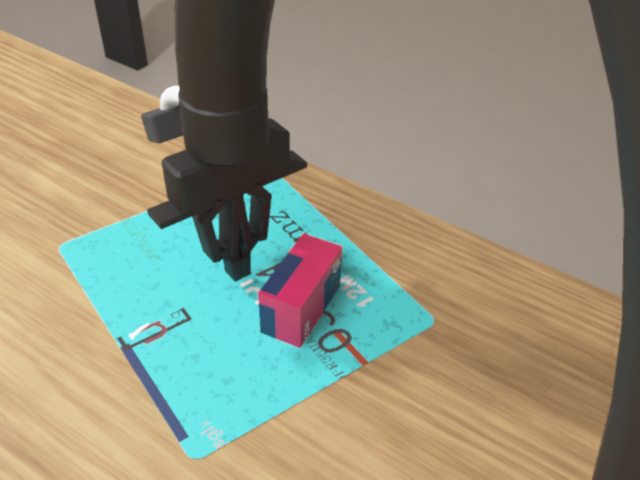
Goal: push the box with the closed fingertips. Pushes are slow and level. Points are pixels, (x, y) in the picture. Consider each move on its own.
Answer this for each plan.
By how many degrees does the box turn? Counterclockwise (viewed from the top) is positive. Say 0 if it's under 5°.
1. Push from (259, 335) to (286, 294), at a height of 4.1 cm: 0
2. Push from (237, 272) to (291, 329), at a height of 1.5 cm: 38
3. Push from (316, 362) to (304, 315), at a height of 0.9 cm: -11
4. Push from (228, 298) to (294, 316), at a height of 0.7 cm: 21
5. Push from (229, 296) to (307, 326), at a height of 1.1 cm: 61
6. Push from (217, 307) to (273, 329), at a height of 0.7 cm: 37
